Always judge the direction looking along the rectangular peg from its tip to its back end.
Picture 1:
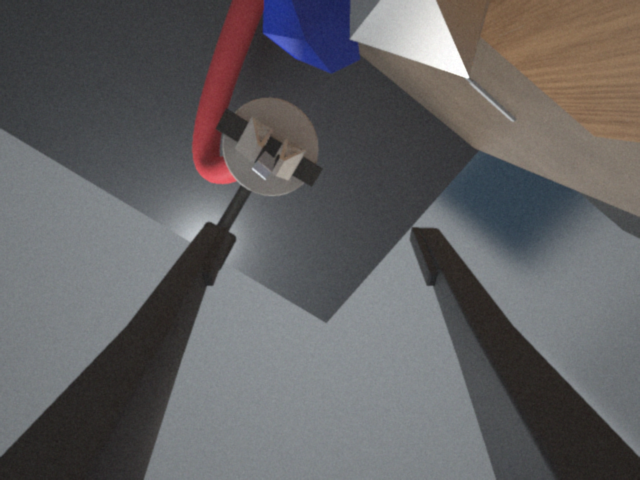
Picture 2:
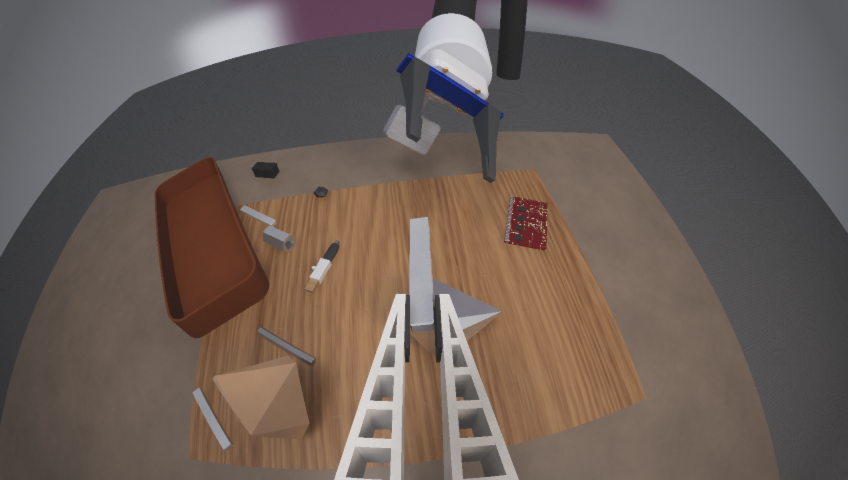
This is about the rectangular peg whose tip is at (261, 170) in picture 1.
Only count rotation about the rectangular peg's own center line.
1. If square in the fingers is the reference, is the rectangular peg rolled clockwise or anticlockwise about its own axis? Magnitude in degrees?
clockwise, 9 degrees

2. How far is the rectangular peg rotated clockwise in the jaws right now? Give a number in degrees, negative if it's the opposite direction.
9
